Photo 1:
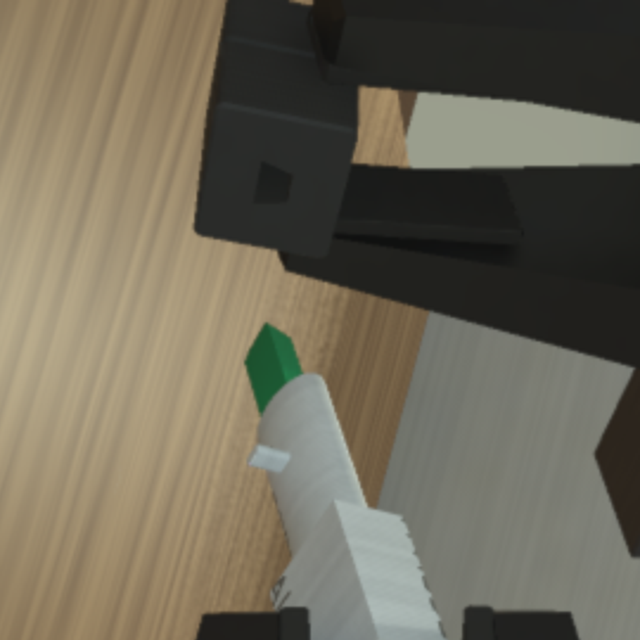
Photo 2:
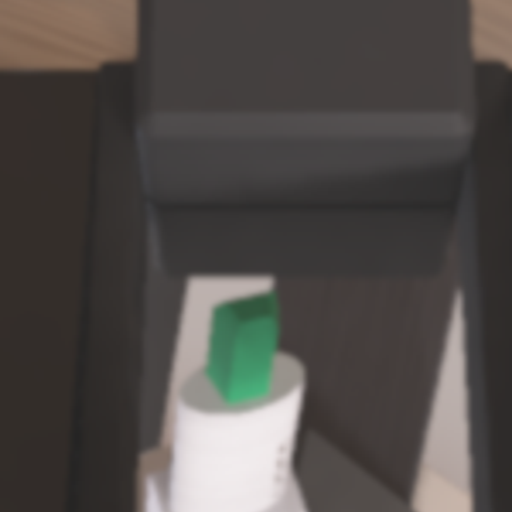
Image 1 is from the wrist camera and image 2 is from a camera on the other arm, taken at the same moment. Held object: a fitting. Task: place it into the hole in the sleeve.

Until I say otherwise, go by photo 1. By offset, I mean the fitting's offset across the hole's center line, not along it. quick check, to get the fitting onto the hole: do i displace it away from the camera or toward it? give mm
away from the camera, 3.4 mm
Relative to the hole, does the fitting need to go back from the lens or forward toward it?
Back from the lens, 3.4 mm.
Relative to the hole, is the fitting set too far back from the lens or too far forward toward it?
Too far forward toward the lens, 3.4 mm.
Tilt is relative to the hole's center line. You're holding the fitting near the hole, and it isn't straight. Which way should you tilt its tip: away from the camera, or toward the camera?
toward
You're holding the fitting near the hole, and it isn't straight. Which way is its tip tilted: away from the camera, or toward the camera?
away
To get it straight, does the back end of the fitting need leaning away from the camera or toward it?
Away from the camera
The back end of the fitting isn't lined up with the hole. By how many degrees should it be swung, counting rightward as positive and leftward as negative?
-14°
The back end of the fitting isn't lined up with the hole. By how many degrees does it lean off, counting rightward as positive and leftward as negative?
+14°
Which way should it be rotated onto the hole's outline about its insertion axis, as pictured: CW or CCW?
CCW
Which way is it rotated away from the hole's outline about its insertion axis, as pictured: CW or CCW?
CW
